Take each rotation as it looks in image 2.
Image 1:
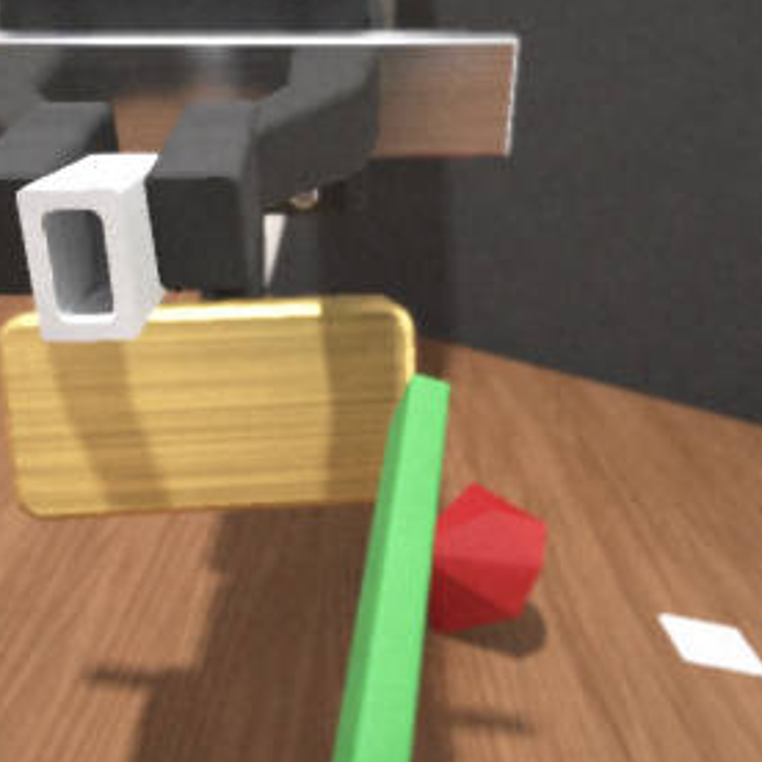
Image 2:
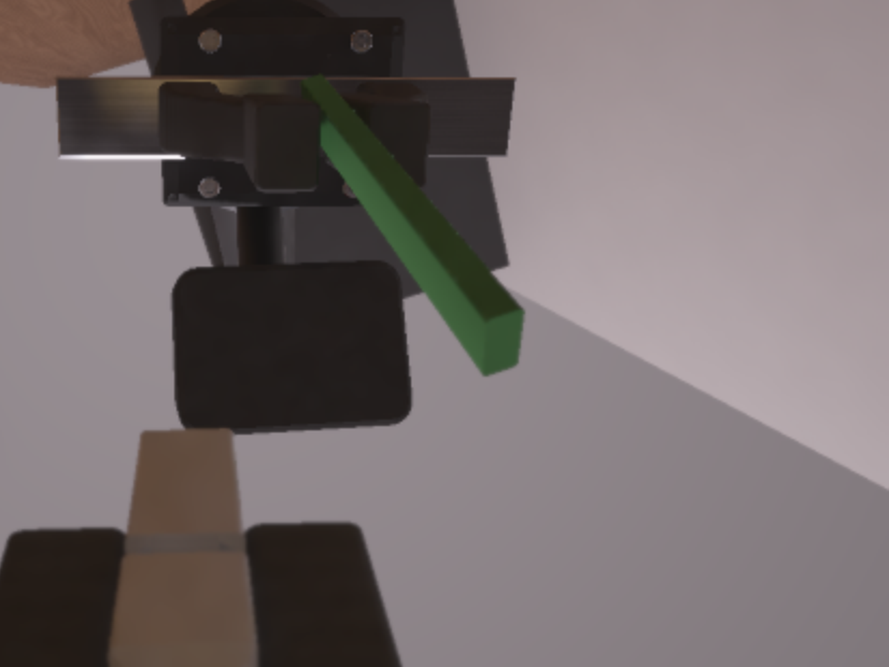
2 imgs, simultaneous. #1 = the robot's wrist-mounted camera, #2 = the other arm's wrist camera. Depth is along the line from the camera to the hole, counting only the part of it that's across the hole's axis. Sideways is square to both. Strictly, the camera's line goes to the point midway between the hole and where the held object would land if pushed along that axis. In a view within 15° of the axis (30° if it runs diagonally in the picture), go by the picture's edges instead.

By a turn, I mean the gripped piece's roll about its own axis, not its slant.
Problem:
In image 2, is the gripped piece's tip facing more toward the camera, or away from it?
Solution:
toward
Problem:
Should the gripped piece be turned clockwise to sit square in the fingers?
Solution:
yes
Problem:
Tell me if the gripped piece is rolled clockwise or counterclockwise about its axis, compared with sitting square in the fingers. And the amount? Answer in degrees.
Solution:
counterclockwise, 14°
